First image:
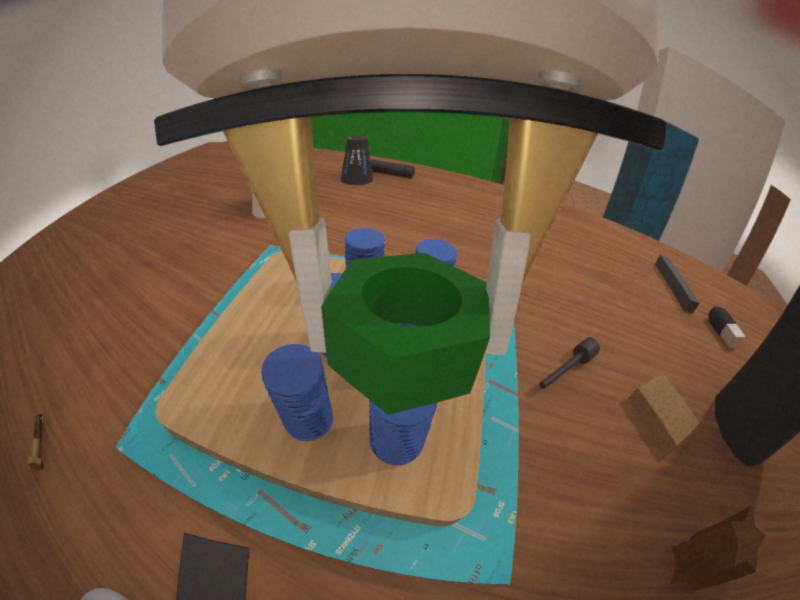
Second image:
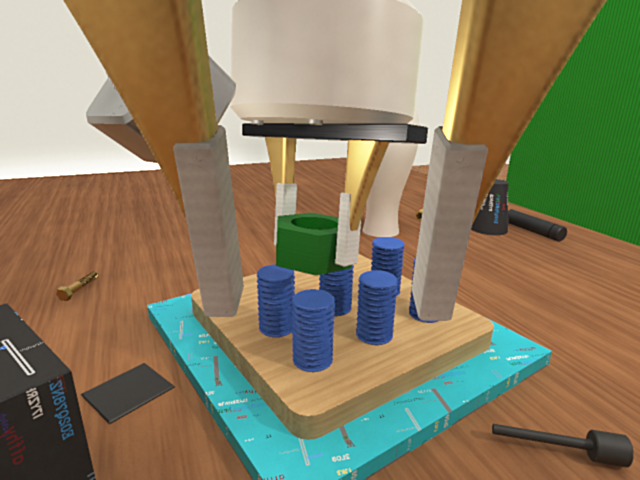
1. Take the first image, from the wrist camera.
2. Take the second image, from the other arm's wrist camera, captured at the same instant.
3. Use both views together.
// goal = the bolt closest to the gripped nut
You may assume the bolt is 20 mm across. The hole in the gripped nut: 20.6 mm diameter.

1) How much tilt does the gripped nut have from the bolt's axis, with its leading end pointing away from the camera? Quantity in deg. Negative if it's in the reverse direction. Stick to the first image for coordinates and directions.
-4.5
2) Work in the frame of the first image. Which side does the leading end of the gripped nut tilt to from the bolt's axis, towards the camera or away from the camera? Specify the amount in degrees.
4.5° towards
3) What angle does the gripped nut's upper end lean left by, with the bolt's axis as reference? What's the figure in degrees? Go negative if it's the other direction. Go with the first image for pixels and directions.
0.6
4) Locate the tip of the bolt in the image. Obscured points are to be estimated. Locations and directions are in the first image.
[403, 393]
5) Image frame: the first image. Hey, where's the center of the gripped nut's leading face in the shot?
[405, 351]
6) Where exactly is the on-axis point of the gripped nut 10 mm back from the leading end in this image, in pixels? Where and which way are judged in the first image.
[409, 319]
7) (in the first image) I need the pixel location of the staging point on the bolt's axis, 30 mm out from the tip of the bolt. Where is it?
[415, 317]
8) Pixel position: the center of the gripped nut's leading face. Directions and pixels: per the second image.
[312, 260]
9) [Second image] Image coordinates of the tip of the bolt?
[313, 298]
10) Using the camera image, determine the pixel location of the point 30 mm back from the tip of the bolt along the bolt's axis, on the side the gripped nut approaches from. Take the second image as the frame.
[314, 236]
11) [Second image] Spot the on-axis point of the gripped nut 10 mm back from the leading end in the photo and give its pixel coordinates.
[313, 238]
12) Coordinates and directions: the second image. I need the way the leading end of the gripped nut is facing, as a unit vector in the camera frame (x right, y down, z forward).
[-0.07, 0.95, 0.30]
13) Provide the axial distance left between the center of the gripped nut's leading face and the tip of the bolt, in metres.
0.018
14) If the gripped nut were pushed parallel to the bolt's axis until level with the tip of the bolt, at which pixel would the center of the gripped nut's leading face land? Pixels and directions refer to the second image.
[311, 297]
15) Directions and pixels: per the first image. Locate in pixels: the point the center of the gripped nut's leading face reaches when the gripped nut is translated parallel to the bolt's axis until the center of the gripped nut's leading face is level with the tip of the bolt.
[399, 393]
